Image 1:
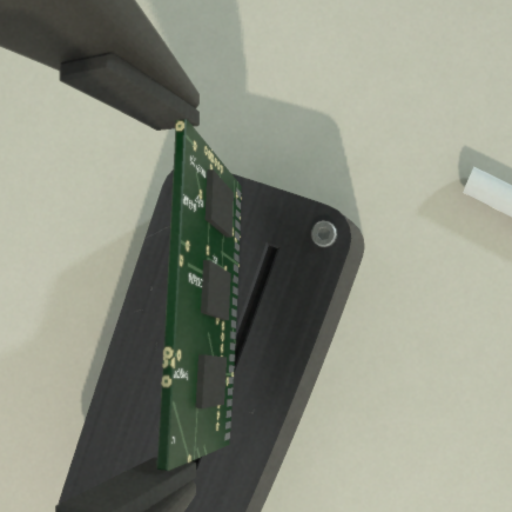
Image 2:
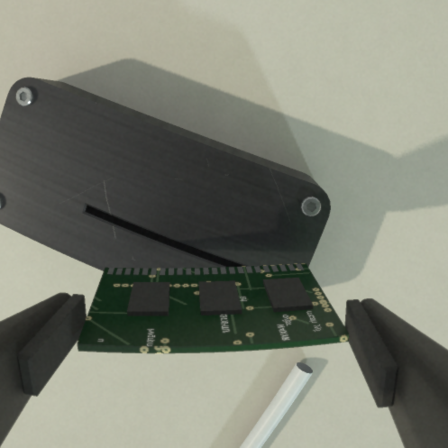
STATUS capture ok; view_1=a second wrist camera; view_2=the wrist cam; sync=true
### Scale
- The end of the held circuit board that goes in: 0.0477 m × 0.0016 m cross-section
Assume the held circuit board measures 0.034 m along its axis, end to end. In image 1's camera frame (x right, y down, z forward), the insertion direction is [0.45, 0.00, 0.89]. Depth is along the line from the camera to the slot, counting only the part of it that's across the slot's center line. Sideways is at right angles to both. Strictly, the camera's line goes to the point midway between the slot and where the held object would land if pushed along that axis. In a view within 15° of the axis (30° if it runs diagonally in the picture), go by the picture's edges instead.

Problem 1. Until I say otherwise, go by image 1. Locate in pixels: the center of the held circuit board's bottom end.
(232, 313)
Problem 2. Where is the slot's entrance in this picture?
(231, 360)
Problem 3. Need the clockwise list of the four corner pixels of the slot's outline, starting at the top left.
(267, 245), (276, 248), (195, 466), (187, 462)
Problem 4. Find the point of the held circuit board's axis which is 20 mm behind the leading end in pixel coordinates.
(202, 300)
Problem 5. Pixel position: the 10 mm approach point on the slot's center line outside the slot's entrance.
(213, 365)
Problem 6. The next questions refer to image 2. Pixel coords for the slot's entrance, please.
(170, 243)
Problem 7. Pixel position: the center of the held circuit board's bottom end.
(206, 270)
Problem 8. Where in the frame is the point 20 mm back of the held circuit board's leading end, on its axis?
(210, 311)
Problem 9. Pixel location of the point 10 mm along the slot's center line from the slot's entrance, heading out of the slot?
(164, 254)
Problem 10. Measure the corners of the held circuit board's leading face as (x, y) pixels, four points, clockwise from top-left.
(107, 267), (303, 262), (303, 268), (107, 273)
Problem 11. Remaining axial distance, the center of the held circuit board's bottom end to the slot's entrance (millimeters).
10 mm
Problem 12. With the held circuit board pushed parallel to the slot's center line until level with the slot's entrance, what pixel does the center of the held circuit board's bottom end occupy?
(209, 257)
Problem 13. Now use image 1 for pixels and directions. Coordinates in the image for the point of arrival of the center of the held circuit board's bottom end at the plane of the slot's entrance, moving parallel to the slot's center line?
(249, 311)
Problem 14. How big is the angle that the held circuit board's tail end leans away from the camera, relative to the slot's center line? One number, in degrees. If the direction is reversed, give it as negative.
-6.5
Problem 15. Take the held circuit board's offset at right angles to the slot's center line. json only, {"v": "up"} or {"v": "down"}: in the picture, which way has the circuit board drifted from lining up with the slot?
{"v": "up"}
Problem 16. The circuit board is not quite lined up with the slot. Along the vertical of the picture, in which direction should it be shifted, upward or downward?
Downward
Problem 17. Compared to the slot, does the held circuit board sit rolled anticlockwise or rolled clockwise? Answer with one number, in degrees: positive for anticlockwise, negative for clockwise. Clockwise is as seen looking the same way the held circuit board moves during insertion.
+20.1
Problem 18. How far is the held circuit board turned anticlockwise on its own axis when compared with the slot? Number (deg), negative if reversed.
+20.1
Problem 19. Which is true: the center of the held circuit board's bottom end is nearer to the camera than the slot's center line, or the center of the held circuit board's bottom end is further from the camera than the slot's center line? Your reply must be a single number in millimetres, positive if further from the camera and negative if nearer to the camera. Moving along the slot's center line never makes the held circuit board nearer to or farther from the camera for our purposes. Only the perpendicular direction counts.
-5
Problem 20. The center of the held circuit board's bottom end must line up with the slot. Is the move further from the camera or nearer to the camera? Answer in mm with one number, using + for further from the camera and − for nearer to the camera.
+5
